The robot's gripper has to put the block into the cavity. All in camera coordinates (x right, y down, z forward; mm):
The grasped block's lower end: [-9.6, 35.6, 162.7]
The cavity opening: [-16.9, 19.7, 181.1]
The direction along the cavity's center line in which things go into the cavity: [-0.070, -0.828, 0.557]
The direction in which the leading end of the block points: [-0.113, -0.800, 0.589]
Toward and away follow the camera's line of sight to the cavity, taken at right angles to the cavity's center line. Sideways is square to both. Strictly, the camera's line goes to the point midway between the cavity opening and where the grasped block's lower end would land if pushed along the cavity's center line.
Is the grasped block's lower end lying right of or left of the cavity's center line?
Right
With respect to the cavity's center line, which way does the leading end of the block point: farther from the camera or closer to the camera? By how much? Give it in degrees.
Farther, 2.5°
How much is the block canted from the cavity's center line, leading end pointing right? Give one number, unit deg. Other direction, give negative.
-2.4
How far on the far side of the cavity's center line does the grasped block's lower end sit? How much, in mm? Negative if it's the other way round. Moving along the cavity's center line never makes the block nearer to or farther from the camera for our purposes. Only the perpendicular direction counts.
-6.7
